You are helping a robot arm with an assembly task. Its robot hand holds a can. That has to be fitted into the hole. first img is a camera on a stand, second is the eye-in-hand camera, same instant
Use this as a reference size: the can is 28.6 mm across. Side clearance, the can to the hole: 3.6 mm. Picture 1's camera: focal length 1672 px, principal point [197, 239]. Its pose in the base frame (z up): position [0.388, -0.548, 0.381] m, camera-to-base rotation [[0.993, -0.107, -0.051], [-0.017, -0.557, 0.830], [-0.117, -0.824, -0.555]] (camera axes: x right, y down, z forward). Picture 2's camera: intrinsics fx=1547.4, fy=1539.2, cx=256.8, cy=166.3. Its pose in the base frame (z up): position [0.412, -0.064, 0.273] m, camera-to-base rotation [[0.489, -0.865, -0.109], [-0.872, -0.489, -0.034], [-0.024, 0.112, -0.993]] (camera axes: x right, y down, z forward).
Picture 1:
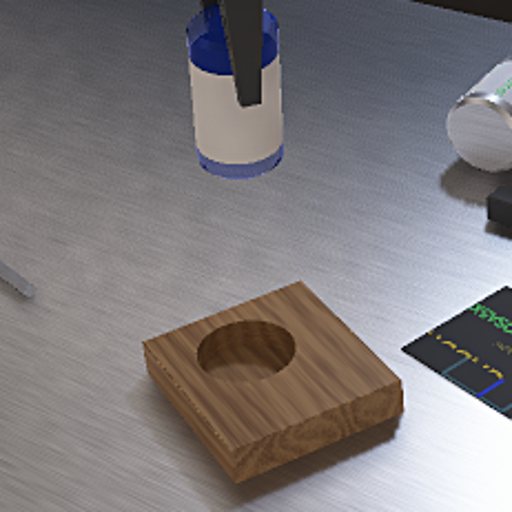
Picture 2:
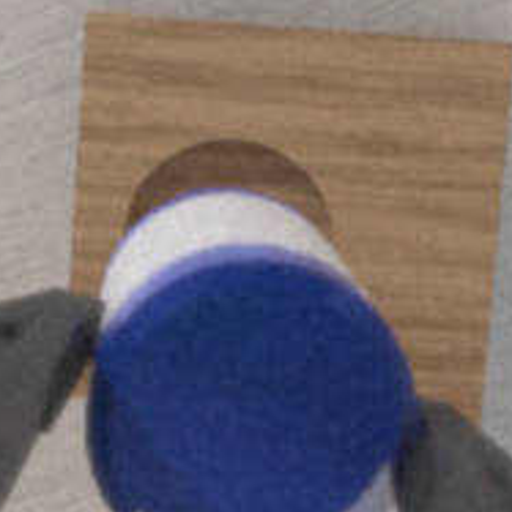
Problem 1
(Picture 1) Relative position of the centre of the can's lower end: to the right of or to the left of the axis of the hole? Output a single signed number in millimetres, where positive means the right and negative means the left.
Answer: 6.3
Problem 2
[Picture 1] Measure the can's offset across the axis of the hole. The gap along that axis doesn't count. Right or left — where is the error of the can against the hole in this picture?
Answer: Right
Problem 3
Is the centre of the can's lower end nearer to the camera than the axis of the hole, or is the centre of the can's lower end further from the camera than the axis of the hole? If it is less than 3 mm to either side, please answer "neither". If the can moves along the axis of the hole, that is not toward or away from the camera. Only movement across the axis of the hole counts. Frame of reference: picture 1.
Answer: neither
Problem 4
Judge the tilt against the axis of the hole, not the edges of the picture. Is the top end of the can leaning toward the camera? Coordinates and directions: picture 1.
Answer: Yes
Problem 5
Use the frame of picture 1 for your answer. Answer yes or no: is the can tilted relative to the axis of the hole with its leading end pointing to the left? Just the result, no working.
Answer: yes
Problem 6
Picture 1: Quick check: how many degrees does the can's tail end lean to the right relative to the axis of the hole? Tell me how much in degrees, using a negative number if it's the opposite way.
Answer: 2.5
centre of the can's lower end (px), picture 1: [240, 157]
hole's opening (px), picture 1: [246, 350]
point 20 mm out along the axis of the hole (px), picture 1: [240, 305]
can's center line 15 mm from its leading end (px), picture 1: [238, 120]
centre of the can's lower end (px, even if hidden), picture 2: [223, 305]
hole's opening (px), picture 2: [228, 243]
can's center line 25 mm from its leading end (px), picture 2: [235, 355]
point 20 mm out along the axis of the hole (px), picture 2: [222, 263]
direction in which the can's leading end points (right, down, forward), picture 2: [-0.07, -0.11, 0.99]
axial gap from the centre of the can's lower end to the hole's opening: 80.0 mm
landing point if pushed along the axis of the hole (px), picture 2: [244, 210]
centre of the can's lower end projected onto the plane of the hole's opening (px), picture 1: [263, 348]
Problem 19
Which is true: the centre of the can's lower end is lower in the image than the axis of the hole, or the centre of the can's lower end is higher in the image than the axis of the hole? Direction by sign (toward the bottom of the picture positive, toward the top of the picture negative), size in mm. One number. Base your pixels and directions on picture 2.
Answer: -5.6
